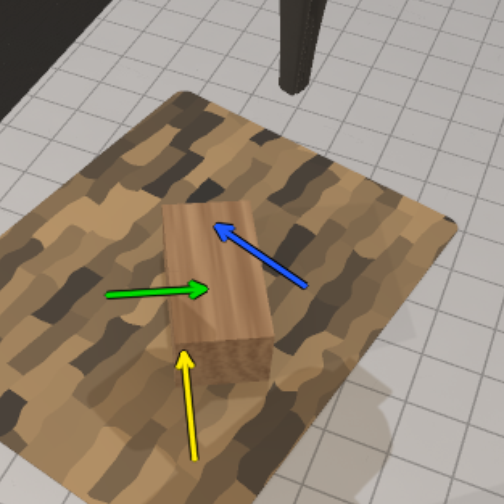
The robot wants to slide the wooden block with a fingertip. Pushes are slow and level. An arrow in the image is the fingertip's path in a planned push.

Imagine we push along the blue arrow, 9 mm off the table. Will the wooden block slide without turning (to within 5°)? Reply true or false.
false
